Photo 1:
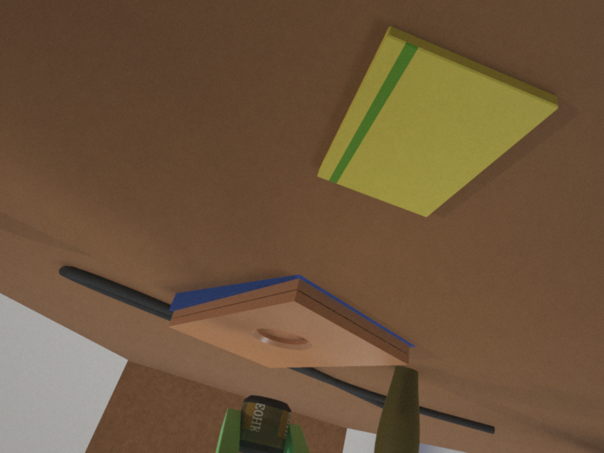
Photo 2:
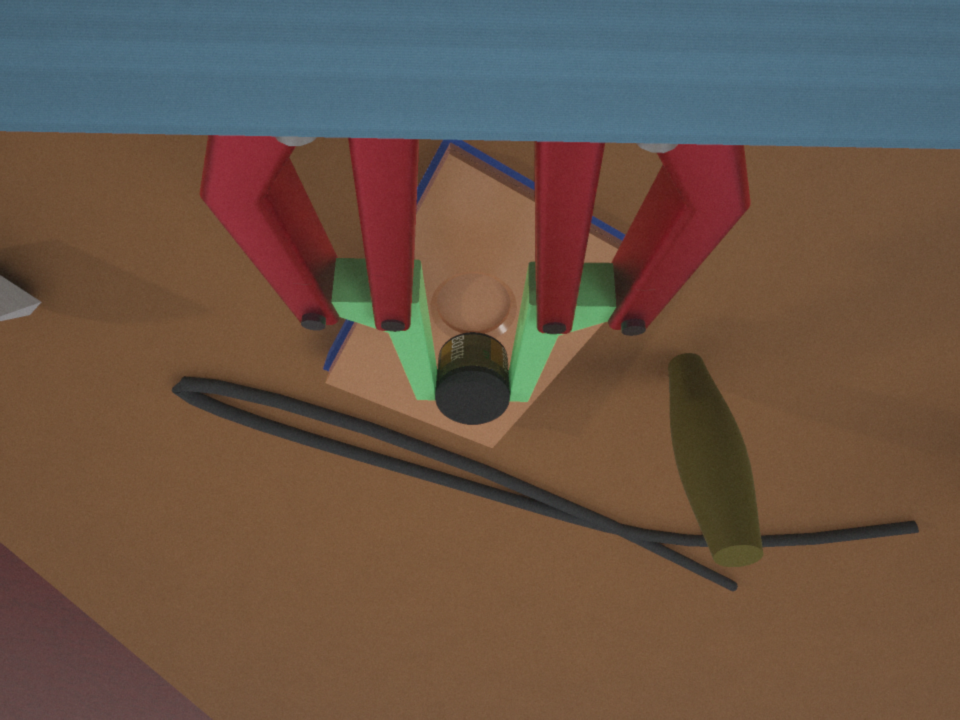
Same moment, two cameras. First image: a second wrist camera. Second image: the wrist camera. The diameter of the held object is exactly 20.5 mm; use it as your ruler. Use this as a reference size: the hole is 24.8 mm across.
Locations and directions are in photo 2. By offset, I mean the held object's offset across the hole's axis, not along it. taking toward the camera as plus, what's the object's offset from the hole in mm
+1.7 mm
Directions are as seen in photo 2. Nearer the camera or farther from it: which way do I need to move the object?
Farther from it.
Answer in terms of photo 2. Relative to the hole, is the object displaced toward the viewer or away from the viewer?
Toward the viewer
